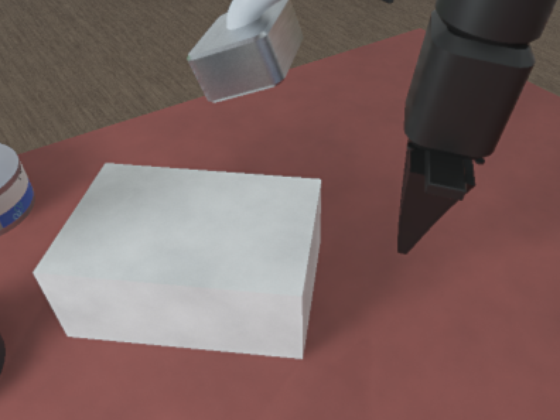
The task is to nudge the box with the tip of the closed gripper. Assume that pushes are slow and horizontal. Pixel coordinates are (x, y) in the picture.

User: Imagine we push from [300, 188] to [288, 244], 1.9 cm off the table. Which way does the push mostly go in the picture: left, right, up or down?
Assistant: down

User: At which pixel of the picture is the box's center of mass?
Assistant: [198, 255]

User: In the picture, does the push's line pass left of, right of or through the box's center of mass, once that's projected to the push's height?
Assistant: Right of it

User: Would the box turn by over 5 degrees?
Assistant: Yes.
